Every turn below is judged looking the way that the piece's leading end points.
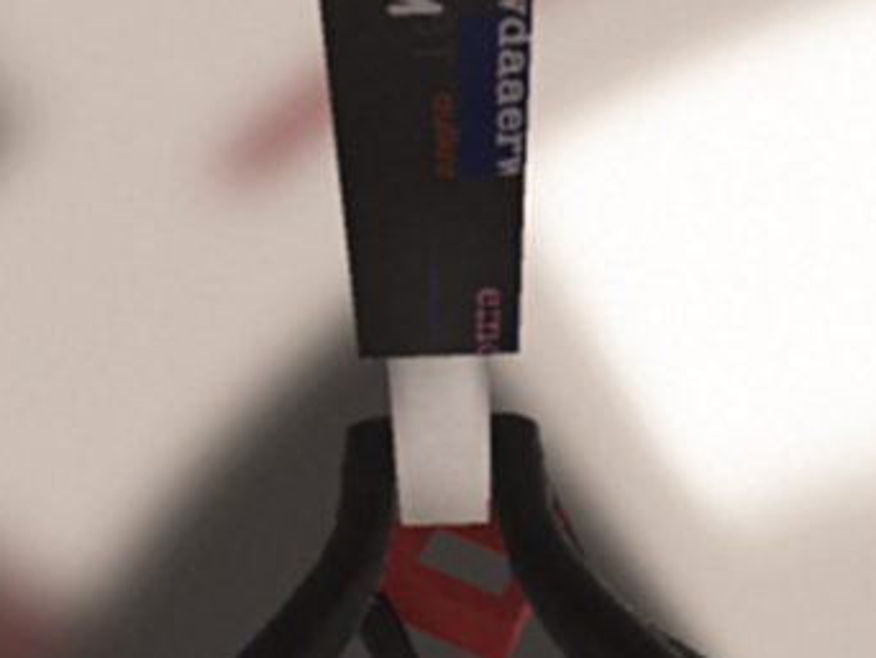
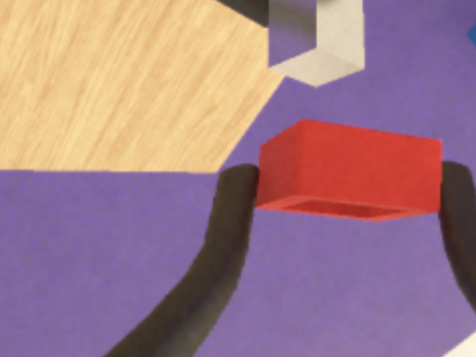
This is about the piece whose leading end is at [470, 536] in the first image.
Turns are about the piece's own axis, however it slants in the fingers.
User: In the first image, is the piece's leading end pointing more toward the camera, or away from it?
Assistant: Toward

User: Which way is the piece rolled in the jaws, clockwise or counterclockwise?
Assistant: Clockwise

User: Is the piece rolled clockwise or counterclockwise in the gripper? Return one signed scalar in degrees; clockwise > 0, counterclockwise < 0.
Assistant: 22
